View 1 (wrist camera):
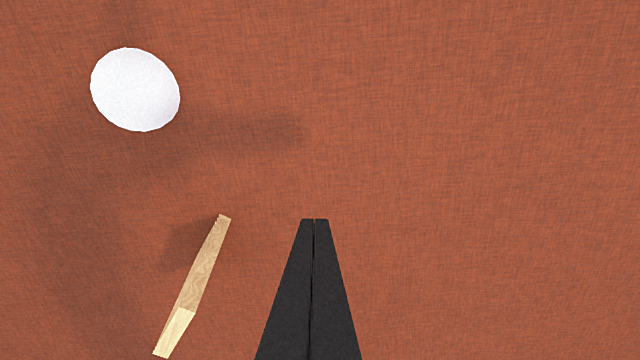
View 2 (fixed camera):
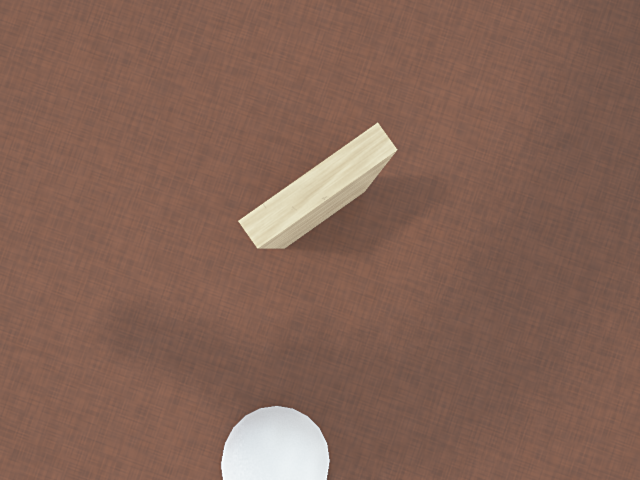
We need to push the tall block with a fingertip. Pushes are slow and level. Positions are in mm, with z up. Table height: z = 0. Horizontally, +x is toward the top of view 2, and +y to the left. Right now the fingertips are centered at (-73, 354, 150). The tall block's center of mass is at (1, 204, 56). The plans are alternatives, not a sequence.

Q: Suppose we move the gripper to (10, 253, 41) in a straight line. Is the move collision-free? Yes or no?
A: Yes

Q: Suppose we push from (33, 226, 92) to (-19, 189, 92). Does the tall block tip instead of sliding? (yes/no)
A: yes

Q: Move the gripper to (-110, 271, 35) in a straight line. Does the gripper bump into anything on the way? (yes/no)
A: no
